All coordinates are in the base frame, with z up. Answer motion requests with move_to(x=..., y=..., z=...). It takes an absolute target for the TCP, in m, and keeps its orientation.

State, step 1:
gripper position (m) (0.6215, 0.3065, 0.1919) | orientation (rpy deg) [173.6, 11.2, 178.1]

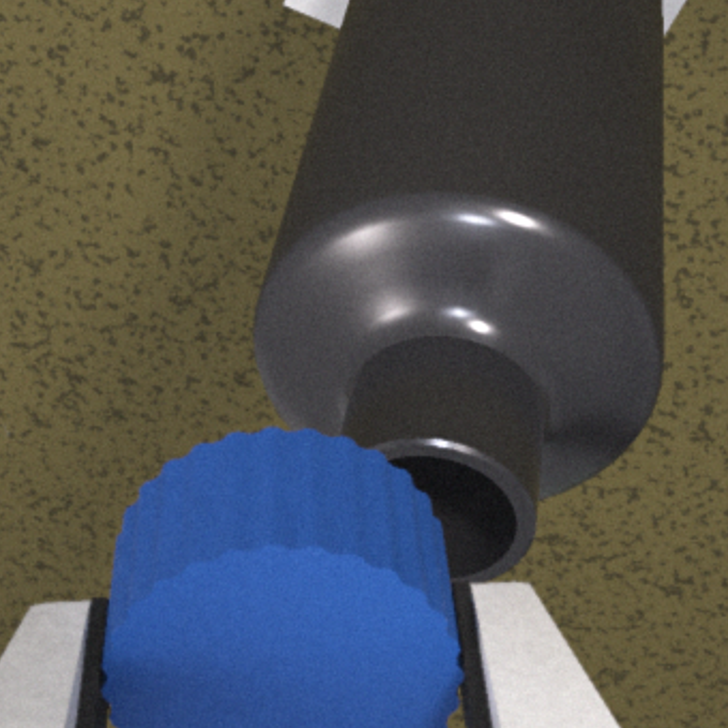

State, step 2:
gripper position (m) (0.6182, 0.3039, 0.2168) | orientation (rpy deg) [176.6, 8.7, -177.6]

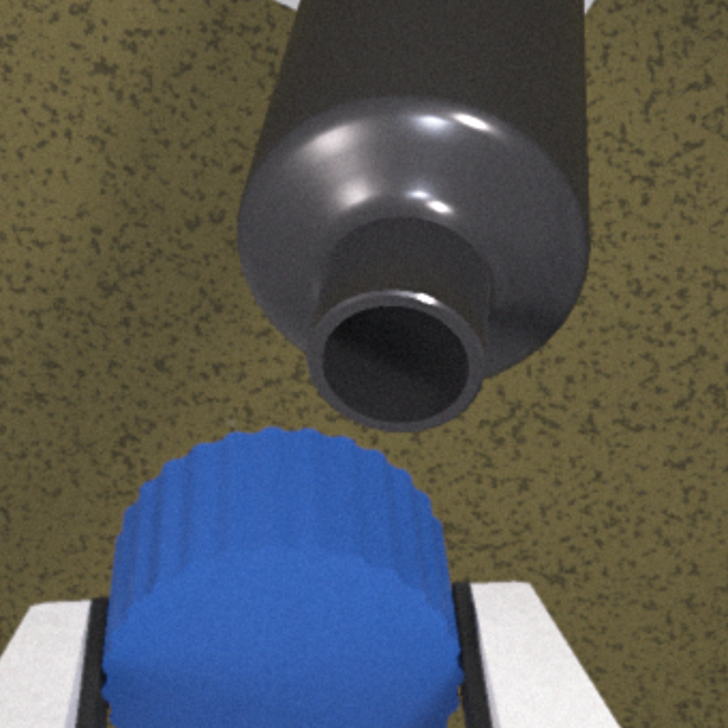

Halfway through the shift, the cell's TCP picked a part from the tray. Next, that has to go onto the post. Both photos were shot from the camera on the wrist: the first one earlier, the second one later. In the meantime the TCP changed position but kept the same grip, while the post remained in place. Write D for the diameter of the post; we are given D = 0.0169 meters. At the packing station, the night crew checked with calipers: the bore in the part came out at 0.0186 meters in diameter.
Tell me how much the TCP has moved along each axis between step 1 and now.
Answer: (-0.0033, -0.0026, 0.0249)
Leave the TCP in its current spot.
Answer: move_to(x=0.6182, y=0.3039, z=0.2168)
